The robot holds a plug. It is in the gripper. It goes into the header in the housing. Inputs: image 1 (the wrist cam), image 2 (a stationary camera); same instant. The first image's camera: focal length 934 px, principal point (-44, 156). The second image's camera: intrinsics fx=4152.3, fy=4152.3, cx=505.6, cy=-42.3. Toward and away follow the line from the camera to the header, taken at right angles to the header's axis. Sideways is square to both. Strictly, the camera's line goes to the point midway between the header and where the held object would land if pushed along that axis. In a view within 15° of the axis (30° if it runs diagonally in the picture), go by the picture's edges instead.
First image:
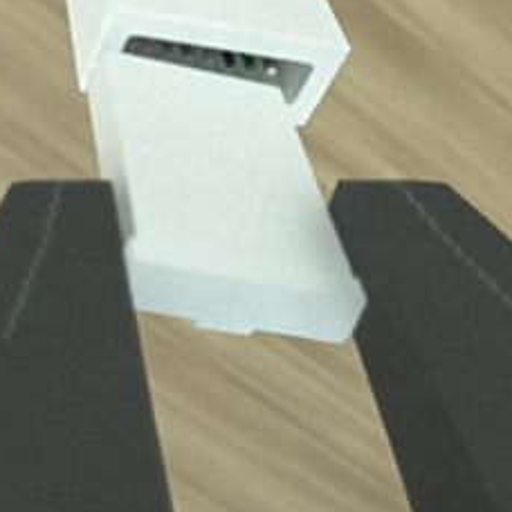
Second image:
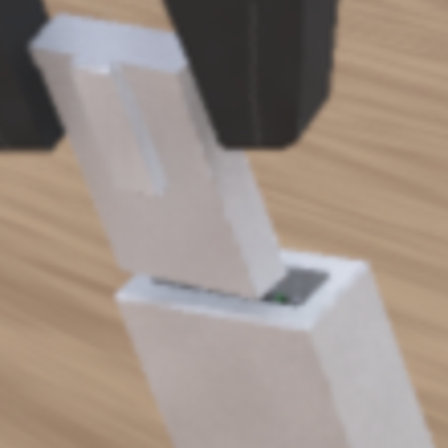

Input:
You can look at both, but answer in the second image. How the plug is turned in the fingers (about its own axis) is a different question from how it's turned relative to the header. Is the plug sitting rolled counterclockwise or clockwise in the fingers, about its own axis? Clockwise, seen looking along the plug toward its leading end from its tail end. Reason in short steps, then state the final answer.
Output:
Across its leading end, its midline runs from (187, 287) to (220, 257)
Square in the fingers, that would run from (193, 287) to (215, 256)
So it's rolled about 15° clockwise
Final answer: Clockwise
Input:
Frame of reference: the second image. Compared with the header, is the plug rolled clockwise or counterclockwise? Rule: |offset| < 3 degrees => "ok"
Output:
Clockwise
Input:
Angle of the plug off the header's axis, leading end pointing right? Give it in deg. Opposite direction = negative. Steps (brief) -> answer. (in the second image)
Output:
Leading end at (204, 272)
20 mm back along its center line: (131, 82)
If it were straight, that would be at (131, 82)
The difference has a component of 0.0 px left
At about 11.85 px/mm, that's 0.0 / 11.85 = 0.0 mm
Its tail end leans asin(0.0 / 20) = 0° that way
Final answer: 0
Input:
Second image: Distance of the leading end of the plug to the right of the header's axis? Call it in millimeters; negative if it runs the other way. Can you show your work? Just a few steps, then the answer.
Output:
Leading end at (204, 272), header at (239, 277)
Gap along the axis ≈ 1.2 mm
Pushed straight in, it lands at (208, 282)
Its miss has a component of 30.9 px left
Scale that way ≈ 11.54 px/mm
Offset = 30.9 / 11.54 = 2.7 mm
Final answer: -2.7
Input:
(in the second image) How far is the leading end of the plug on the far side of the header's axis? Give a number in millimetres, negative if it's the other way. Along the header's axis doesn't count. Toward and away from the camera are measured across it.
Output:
1.0
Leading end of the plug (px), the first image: (183, 86)
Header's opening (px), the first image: (213, 71)
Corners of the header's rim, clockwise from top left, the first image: (128, 33), (317, 64), (292, 107), (110, 78)
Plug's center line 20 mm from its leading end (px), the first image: (230, 259)
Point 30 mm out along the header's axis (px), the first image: (302, 354)
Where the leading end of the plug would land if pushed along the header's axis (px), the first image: (180, 78)
